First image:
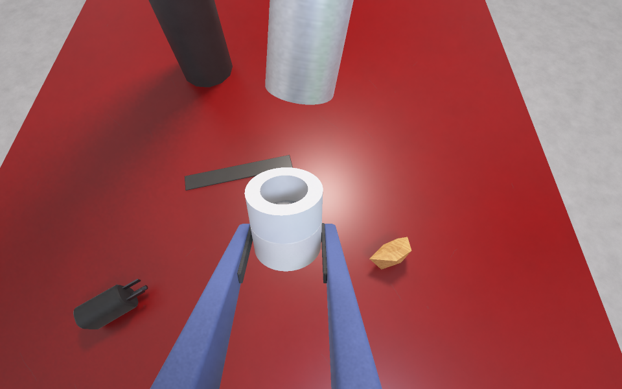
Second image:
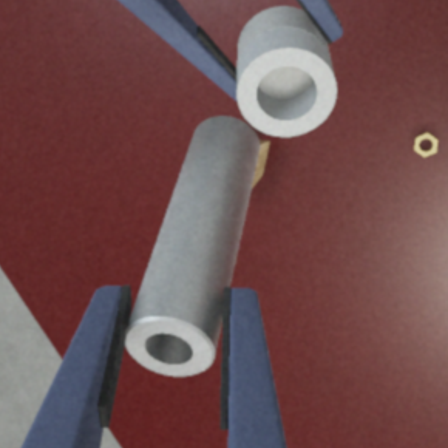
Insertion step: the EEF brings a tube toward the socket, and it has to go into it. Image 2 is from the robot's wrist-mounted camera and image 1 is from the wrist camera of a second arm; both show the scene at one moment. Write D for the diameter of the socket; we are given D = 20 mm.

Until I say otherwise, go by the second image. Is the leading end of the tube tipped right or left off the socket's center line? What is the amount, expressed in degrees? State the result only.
Right, 8.6°
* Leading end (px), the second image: (226, 144)
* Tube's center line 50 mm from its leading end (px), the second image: (187, 282)
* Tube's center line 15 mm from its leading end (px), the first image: (308, 25)
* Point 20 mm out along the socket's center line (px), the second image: (289, 126)
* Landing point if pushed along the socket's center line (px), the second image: (228, 61)
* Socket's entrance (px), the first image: (284, 189)
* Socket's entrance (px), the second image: (286, 94)

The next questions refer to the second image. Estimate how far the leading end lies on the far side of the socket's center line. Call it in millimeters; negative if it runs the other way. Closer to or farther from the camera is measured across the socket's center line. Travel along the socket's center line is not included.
-13

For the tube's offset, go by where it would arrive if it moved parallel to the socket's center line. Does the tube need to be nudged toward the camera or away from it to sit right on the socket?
Away from it
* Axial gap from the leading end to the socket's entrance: 49 mm
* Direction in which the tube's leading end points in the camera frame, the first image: [-0.15, 0.74, 0.65]
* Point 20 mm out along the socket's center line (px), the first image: (281, 146)
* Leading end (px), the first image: (299, 89)

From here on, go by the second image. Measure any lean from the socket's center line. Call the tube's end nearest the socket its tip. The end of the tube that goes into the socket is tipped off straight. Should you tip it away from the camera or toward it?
away

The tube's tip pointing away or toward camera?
toward
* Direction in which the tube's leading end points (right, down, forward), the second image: [0.16, -0.66, 0.74]
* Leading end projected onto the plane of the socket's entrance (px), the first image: (302, 223)

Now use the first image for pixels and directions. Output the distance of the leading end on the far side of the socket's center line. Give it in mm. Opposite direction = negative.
-21

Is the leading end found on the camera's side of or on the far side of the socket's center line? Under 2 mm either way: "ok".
Camera's side
